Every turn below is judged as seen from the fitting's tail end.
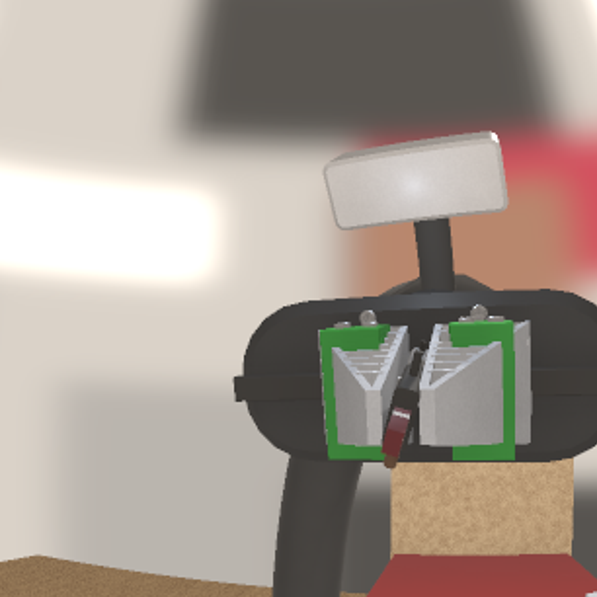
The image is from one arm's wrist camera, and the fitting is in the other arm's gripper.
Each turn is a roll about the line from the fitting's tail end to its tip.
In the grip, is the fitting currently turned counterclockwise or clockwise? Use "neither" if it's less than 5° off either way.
counterclockwise
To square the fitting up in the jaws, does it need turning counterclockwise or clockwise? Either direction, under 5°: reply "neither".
clockwise
